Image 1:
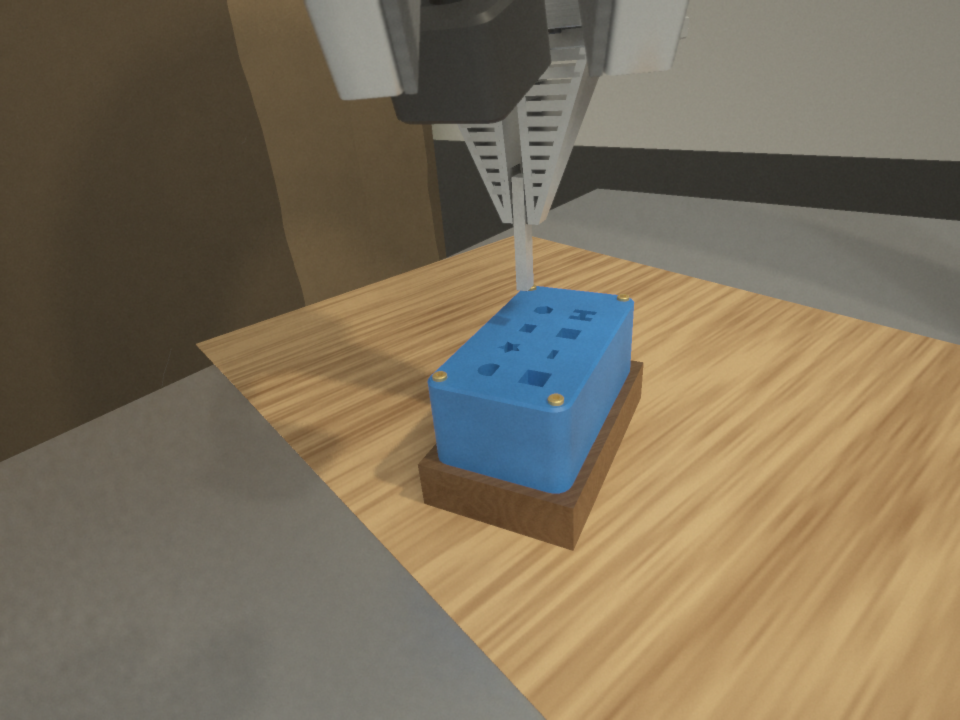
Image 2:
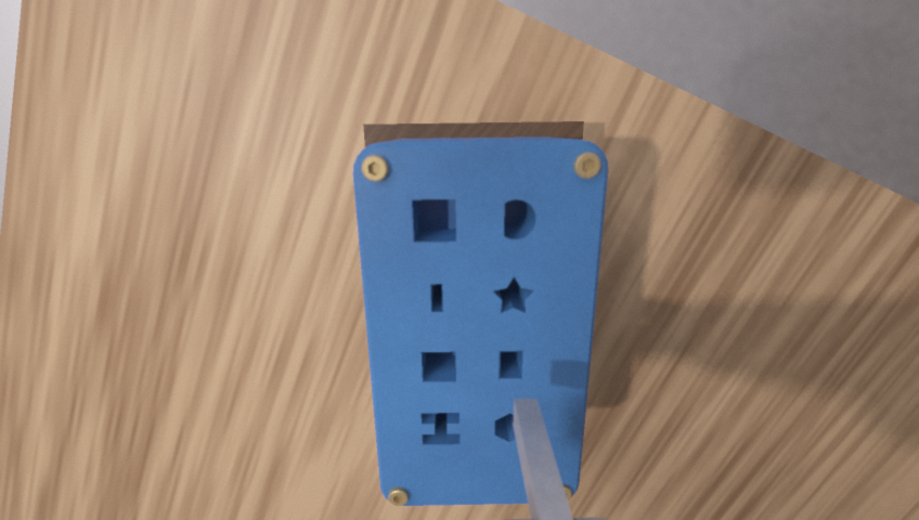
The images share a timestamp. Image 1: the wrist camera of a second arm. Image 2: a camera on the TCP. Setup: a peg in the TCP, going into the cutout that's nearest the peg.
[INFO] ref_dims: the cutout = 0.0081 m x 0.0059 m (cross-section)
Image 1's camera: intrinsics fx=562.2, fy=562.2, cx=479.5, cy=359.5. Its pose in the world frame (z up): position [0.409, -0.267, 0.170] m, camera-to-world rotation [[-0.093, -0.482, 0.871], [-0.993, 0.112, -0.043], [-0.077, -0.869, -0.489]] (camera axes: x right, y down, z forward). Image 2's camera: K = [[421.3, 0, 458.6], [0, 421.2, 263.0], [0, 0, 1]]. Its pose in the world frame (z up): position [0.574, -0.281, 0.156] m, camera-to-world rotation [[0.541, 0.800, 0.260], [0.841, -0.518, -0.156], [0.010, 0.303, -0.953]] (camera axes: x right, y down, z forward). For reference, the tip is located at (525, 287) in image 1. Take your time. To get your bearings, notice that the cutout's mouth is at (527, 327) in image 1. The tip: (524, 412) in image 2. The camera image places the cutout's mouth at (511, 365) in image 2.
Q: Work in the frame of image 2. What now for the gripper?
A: It's lined up and straight, so guide it straight in.
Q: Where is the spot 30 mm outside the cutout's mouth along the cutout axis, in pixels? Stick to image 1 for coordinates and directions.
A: (525, 262)
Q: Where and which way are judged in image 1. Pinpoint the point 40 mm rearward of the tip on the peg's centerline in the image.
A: (521, 192)
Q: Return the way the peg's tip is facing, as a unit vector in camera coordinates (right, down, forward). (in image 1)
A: [0.07, 0.87, 0.49]
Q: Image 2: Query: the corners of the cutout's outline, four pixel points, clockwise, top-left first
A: (500, 352), (523, 351), (522, 379), (500, 379)
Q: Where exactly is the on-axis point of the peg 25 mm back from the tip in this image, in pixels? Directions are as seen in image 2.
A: (549, 511)
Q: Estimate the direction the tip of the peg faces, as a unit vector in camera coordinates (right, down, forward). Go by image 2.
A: [-0.01, -0.31, 0.95]
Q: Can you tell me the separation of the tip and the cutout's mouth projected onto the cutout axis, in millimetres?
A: 18.8 mm
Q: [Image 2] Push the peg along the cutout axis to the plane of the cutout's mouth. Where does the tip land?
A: (513, 365)
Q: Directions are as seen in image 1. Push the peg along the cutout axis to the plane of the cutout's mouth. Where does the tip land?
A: (526, 327)
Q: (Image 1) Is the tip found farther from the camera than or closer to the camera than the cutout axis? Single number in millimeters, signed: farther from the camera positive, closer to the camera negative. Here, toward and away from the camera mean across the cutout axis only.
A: 0.2
